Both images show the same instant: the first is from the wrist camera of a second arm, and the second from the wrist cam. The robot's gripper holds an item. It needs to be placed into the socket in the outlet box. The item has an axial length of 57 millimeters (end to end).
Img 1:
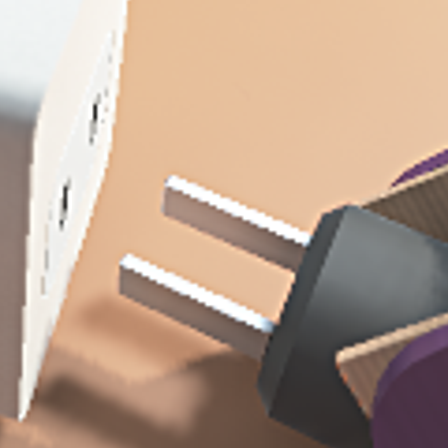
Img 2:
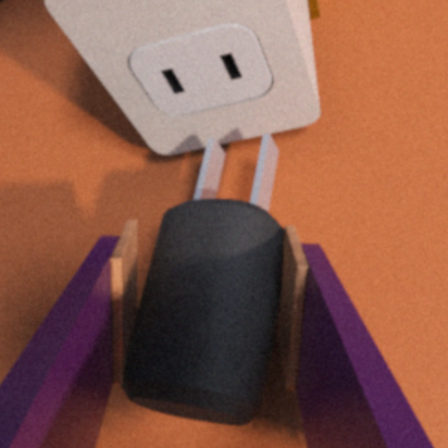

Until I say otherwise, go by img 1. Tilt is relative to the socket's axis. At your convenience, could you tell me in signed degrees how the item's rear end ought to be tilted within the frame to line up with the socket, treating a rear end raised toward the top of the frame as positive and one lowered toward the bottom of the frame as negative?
+9.5°

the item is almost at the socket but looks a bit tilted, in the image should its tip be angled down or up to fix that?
its tip should be angled down.

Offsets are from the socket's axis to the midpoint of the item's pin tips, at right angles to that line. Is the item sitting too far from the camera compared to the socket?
Yes

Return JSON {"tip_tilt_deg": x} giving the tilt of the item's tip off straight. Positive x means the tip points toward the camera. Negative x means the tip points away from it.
{"tip_tilt_deg": -7.1}

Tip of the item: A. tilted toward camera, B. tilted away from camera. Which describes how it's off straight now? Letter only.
B

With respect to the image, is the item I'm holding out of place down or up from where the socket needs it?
down

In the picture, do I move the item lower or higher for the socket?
Move it higher in the picture.

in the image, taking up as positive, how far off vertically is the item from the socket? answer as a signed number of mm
-6.2 mm
